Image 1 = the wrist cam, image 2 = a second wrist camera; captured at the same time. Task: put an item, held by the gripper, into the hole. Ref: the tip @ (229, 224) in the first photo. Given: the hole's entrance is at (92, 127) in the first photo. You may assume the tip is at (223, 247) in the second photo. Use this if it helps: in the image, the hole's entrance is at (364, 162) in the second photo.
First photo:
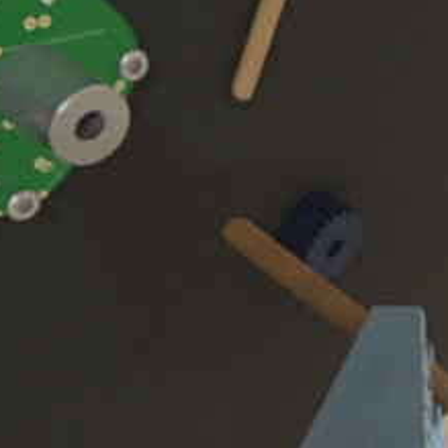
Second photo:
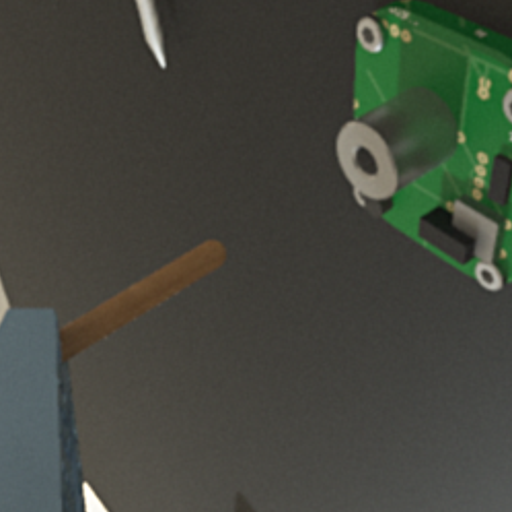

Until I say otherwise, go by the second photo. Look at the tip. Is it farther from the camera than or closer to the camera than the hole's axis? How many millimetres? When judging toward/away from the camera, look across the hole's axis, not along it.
Closer, 0.1 mm
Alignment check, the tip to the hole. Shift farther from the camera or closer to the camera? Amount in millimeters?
Farther, 0.1 mm
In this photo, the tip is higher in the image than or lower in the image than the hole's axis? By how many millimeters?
0.0 mm
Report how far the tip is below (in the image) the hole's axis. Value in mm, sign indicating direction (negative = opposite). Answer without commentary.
0.0
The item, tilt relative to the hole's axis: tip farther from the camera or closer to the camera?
Farther
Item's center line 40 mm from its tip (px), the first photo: (434, 383)
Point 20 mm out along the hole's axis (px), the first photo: (183, 191)
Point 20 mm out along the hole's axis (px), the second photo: (270, 219)
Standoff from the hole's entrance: 29.5 mm
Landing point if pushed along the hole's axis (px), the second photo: (364, 162)
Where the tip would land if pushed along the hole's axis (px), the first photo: (93, 128)
